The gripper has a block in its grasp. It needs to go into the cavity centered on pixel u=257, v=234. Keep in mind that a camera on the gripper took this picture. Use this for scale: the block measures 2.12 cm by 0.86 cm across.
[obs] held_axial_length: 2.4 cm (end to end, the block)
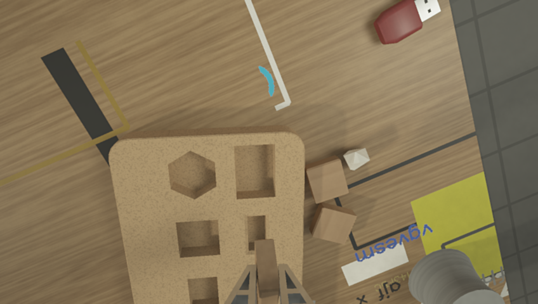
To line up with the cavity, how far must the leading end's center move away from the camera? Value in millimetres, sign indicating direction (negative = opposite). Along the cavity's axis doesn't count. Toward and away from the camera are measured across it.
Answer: 16.2
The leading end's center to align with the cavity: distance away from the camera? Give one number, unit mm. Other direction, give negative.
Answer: 16.2
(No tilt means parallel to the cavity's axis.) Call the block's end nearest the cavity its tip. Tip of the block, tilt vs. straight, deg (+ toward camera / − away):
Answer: 27°
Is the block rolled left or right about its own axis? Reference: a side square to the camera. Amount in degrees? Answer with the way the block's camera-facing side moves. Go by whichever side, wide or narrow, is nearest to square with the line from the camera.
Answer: 4° right
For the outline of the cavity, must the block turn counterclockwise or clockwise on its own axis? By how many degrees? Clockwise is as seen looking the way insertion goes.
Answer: 0°
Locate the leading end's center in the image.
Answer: x=263, y=249
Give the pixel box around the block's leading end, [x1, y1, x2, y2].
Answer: [256, 238, 271, 260]
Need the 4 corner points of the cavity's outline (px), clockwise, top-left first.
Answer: x=247, y=217, x=266, y=216, x=266, y=251, x=248, y=252
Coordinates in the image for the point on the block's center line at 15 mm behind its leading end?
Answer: x=267, y=280
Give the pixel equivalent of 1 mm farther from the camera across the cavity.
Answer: 1.5
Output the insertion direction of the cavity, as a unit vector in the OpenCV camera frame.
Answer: [-0.10, -0.32, 0.94]
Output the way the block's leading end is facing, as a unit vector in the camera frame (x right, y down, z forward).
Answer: [-0.10, -0.72, 0.68]
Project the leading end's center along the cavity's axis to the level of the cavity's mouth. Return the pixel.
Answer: x=257, y=210
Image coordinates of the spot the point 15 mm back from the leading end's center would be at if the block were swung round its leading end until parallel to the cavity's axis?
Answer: x=266, y=269
